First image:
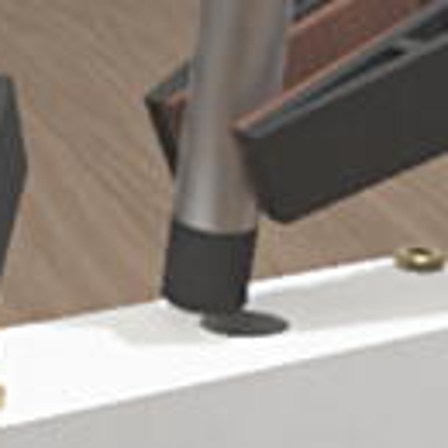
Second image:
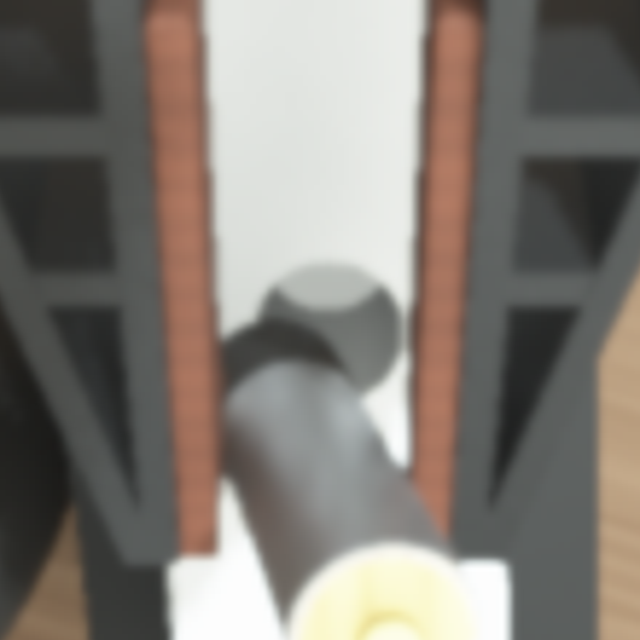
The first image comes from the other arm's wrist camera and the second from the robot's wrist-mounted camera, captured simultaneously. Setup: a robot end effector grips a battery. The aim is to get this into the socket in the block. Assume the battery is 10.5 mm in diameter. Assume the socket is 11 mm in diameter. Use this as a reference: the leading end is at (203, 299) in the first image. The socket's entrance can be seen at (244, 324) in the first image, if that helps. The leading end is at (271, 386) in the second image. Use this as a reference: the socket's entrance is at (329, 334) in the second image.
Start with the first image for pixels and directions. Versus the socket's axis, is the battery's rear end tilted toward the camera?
Yes
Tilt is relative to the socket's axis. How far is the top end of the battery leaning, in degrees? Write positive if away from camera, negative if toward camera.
-7°
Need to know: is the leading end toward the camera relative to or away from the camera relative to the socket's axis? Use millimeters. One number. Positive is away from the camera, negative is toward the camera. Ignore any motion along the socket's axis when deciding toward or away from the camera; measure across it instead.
1.5
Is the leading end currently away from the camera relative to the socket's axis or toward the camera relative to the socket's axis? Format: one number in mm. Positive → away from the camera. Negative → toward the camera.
1.5
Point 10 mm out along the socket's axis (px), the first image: (248, 244)
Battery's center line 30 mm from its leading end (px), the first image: (237, 64)
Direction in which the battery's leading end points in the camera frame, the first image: [-0.18, 0.92, 0.36]
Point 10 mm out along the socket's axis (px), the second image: (330, 375)
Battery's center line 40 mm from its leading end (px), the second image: (373, 609)
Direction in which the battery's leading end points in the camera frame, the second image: [-0.16, -0.38, 0.91]
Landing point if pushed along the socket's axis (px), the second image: (272, 376)
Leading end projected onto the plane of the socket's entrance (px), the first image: (202, 318)
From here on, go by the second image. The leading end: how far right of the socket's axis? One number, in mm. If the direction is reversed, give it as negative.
-4.1
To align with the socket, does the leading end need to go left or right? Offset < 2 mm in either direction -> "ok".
Right
